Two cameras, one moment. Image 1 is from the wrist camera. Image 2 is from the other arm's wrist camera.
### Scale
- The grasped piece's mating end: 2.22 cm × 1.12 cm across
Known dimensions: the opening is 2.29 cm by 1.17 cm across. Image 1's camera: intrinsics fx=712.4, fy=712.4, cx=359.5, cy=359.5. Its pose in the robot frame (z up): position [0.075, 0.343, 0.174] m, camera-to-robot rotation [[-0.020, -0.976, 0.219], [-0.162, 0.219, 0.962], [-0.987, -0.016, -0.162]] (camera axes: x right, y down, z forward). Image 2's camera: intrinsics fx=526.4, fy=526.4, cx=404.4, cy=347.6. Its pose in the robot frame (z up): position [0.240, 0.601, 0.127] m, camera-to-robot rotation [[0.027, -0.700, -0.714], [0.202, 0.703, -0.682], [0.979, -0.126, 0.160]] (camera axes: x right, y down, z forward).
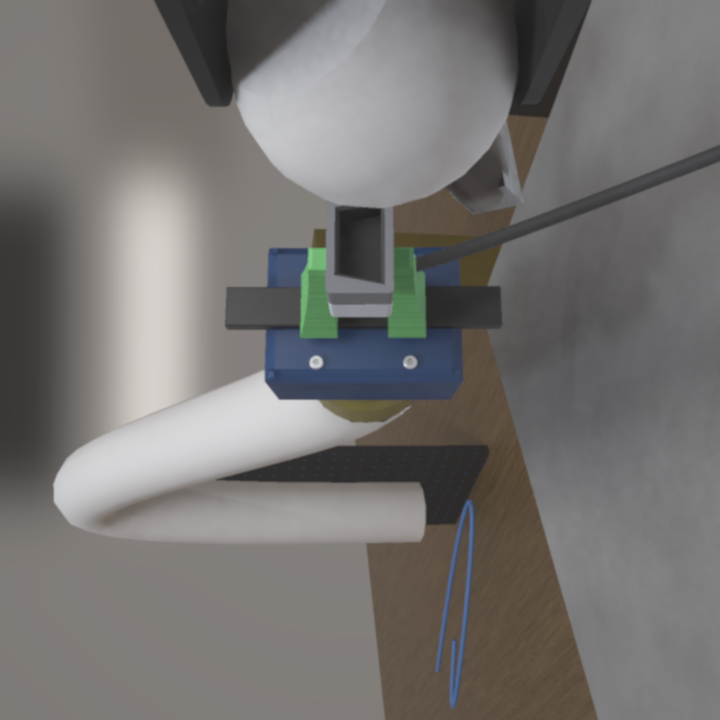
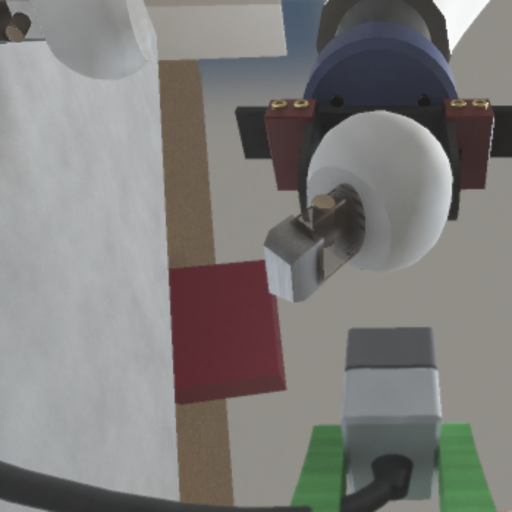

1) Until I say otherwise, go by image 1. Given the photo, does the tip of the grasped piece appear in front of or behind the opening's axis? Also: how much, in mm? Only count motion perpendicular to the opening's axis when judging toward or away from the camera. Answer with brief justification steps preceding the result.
Image 1: leading end at (497,176), opening at (359,240)
Image 2: leading end at (279,277), opening at (391,374)
Let g be the gap along the axis, d the offset away from image 1's camera, and s the offset to the right in image 1
s ≈ 30.7 mm
In image 1 it looks 12.5 mm out along the axis: 0.38 g + 0.91 d - 0.19 s = 12.5
In image 2 it looks 27.2 mm out along the axis: 0.75 g + 0.65 d - 0.11 s = 27.2
Solving: g = 36.5 mm, d = 4.9 mm
=> behind, 4.9 mm
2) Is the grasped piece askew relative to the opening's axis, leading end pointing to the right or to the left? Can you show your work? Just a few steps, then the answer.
Leading end at (497,176)
50 mm back along its center line: (370,49)
If it were straight, that would be at (552,21)
The difference has a component of 175.3 px to the left
At about 6.3 px/mm, that's 175.3 / 6.3 = 27.8 mm
Its rear end leans asin(27.8 / 50) = 34° that way, so its leading end points to the right
=> right
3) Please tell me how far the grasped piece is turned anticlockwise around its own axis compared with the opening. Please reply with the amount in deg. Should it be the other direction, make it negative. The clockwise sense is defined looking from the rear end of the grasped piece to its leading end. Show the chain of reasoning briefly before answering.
Across its leading end, its midline runs from (478,184) to (516,167)
Matched to the opening, that would run from (478,181) to (516,170)
So it's rolled about 8° anticlockwise
=> 8
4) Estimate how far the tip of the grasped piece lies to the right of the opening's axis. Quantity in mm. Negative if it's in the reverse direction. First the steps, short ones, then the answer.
Leading end at (497,176), opening at (359,240)
Gap along the axis ≈ 36.4 mm
Pushed straight in, it lands at (474,239)
Its miss has a component of 113.2 px to the right
Scale that way ≈ 3.69 px/mm
Offset = 113.2 / 3.69 = 30.7 mm
=> 30.7
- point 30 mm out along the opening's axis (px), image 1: (357,190)
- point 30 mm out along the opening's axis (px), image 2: (391,291)
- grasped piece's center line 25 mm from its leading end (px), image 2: (334,232)
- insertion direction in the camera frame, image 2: [0.02, 0.71, -0.70]
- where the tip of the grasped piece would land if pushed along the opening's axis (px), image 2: (255,376)
